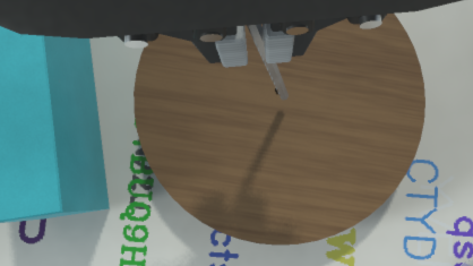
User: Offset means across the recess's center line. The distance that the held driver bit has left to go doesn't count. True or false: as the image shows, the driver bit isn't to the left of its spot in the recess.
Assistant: True
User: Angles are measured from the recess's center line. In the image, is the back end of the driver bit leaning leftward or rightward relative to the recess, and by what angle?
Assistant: Leftward, 9°
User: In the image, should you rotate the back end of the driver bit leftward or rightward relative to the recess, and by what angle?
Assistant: Rightward, 9°
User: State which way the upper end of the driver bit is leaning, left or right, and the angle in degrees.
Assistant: Left, 9 degrees
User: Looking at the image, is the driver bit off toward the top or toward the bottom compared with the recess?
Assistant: It's off toward the bottom of the image.
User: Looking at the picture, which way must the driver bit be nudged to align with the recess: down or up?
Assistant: Up
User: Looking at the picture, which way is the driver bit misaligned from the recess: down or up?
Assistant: Down
